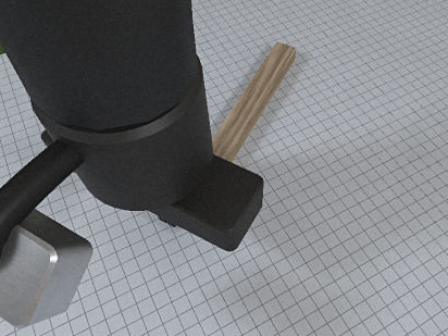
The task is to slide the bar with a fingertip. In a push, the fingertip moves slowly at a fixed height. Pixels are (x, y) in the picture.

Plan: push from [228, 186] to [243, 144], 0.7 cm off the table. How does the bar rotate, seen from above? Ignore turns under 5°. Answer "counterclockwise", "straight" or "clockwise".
straight
